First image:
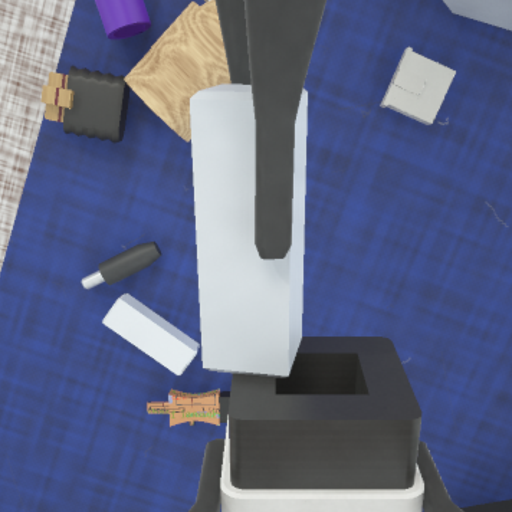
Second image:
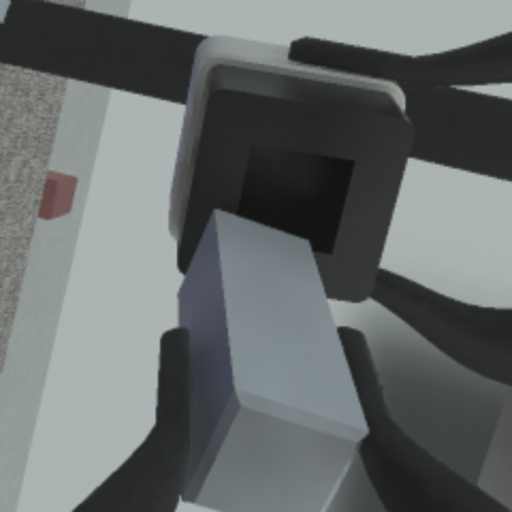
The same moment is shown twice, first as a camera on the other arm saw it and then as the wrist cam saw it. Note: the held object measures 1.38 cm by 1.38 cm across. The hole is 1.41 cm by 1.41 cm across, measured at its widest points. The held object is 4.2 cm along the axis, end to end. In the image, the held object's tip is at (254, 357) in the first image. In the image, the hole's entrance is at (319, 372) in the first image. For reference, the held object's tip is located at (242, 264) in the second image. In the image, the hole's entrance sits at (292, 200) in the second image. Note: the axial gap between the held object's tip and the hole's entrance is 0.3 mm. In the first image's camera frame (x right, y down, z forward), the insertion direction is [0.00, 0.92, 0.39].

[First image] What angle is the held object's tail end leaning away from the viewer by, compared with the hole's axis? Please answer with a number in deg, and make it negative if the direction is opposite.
-1
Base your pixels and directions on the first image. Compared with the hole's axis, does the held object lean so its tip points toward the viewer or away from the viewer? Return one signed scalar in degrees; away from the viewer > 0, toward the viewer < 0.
1
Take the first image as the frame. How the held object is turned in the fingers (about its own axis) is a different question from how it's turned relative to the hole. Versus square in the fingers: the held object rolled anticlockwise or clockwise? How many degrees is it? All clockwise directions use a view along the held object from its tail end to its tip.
clockwise, 21°
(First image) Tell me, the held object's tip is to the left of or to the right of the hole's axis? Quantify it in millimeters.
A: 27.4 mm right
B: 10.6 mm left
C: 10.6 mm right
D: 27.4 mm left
B
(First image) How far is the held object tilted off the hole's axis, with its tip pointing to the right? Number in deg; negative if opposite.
0
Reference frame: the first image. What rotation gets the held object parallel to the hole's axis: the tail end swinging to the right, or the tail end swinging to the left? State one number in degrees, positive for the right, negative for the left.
0
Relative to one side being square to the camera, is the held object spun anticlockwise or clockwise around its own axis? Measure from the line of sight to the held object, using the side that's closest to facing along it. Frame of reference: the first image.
clockwise
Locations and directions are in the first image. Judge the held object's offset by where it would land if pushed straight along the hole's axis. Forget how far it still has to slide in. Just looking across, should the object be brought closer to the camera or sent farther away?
closer
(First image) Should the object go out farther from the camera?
No
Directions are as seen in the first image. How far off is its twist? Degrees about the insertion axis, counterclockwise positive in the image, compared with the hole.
-11
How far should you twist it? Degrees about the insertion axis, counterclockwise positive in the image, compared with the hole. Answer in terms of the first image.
+11
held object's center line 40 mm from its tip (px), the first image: (252, 106)
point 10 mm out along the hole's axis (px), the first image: (321, 315)
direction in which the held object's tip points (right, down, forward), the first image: [0.00, 0.91, 0.41]
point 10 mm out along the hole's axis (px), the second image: (300, 232)
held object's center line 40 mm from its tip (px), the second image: (272, 456)
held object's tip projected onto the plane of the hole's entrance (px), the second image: (241, 262)
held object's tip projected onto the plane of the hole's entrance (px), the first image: (254, 358)
